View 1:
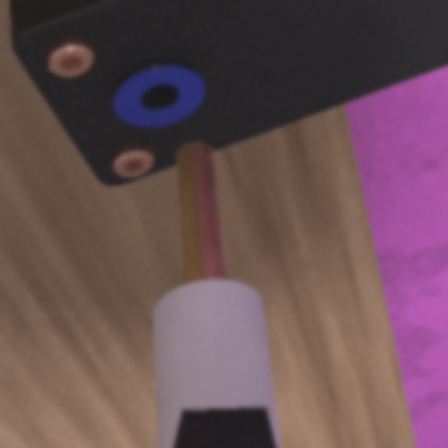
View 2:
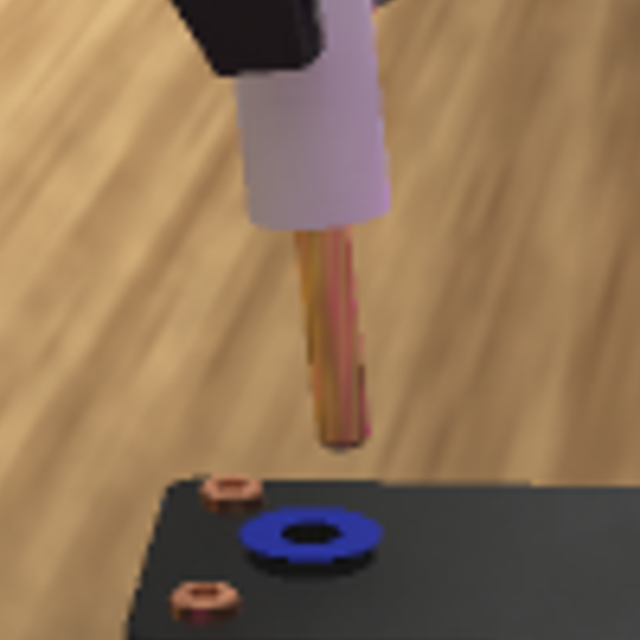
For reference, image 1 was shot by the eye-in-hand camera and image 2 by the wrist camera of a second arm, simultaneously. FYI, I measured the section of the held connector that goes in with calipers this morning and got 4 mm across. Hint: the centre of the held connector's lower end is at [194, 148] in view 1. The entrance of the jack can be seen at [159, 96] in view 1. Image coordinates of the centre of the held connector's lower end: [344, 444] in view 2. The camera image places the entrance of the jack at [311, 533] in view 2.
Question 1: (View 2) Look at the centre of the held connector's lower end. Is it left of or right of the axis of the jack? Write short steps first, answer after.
Leading end at [344, 444], jack at [311, 533]
Gap along the axis ≈ 7.5 mm
Pushed straight in, it lands at [344, 537]
Its miss has a component of 33.6 px right
Scale that way ≈ 13.41 px/mm
Offset = 33.6 / 13.41 = 2.5 mm
Final answer: right

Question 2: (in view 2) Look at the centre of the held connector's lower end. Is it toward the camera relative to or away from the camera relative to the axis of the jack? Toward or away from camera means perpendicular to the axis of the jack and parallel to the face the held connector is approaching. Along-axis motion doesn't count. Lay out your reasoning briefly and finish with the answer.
View 2: leading end at [344, 444], jack at [311, 533]
View 1: leading end at [194, 148], jack at [159, 96]
Let g be the gap along the axis, d the offset away from view 2's camera, and s the offset to the right in view 2
s ≈ 2.5 mm
In view 2 it looks 6.7 mm out along the axis: 0.93 g + 0.38 d = 6.7
In view 1 it looks 6.1 mm out along the axis: 0.8 g - 0.58 d - 0.16 s = 6.1
Solving: g = 7.5 mm, d = -0.8 mm
Final answer: toward

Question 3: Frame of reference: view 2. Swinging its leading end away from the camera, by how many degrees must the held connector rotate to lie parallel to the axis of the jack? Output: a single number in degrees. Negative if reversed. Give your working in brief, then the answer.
If it were straight, the held connector would be seen about 69° from end-on
It's seen about 73° from end-on
Its back end leans 73 - 69 = 4° away from the camera, so its leading end points toward the camera
Final answer: 4

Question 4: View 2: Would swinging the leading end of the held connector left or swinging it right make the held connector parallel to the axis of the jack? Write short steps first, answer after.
Leading end at [344, 444]
20 mm back along its center line: [317, 185]
If it were straight, that would be at [343, 189]
The difference has a component of 26.8 px left
At about 13.79 px/mm, that's 26.8 / 13.79 = 1.9 mm
Its back end leans asin(1.9 / 20) = 5° that way, so its leading end points right
Final answer: left
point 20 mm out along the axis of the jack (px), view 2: [309, 283]
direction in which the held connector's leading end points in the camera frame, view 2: [0.05, 0.95, 0.30]
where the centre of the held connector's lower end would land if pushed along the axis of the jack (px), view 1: [182, 92]

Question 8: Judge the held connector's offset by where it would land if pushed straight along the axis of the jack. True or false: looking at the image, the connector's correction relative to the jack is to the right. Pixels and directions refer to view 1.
False

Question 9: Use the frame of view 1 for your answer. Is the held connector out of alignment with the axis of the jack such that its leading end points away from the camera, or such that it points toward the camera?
away

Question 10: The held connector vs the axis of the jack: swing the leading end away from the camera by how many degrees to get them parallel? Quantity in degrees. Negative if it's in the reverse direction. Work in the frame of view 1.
-2
